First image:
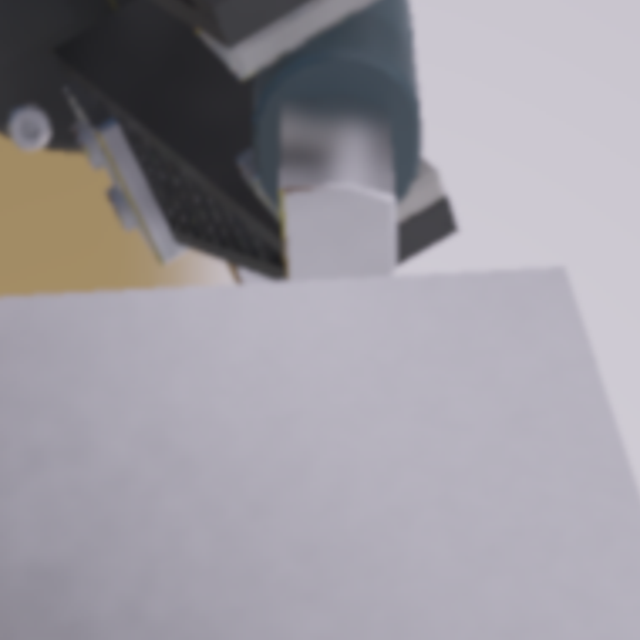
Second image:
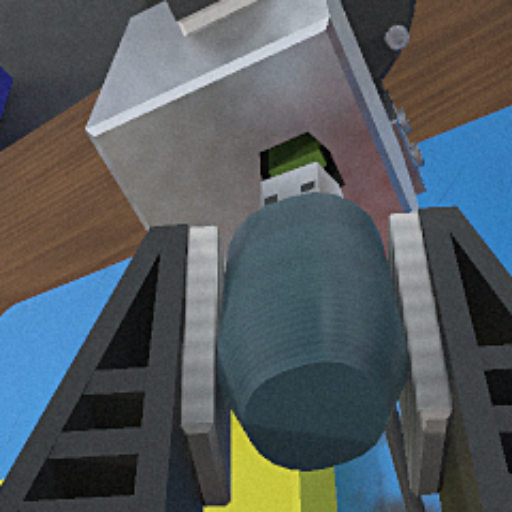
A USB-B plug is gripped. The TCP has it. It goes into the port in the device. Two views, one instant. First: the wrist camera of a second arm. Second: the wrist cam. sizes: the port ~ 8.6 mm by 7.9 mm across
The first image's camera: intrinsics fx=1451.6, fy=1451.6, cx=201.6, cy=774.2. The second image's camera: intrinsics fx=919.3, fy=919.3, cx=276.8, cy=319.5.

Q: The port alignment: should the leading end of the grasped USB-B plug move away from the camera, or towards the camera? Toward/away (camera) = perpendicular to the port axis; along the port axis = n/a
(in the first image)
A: away
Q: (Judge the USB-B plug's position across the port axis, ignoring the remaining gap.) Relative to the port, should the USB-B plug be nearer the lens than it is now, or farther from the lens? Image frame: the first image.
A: Farther
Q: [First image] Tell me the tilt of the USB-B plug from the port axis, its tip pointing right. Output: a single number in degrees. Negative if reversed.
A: -4
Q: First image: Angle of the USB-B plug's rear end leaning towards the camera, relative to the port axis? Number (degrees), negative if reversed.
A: 0
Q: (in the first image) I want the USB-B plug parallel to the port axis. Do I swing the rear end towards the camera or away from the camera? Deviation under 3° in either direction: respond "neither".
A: neither
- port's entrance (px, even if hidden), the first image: (293, 426)
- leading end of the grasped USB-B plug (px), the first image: (339, 242)
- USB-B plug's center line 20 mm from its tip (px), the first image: (336, 93)
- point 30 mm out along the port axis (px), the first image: (267, 170)
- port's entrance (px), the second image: (297, 171)
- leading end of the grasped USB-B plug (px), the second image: (301, 203)
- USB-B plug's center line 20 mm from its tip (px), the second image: (308, 303)
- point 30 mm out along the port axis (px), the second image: (309, 315)
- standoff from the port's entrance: 17.1 mm
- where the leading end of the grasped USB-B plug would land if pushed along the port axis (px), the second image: (296, 135)
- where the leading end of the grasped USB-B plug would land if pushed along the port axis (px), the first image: (363, 399)
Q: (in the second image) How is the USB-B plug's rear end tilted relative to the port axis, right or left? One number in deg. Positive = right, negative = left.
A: 0
